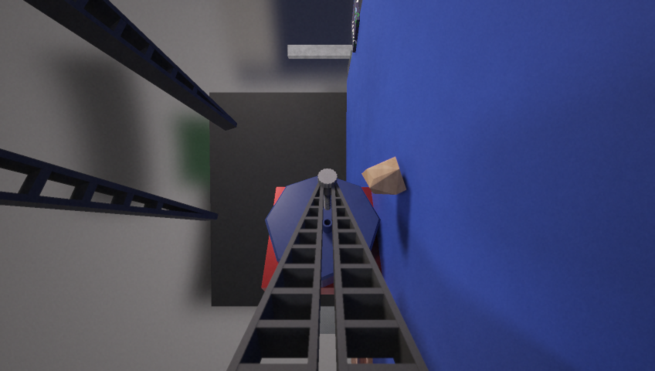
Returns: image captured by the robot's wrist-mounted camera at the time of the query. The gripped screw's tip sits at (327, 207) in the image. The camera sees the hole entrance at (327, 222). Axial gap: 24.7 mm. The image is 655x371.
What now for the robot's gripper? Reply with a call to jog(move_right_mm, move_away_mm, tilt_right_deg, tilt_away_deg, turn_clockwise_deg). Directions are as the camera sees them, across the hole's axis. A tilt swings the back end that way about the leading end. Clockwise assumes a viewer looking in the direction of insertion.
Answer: jog(0.0, 0.1, 0, 0, 0)
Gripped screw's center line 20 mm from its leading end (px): (327, 192)
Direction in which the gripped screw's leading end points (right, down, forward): [0.00, 0.57, 0.82]
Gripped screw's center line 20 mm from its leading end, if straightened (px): (327, 192)
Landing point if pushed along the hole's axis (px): (327, 222)
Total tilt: 0°
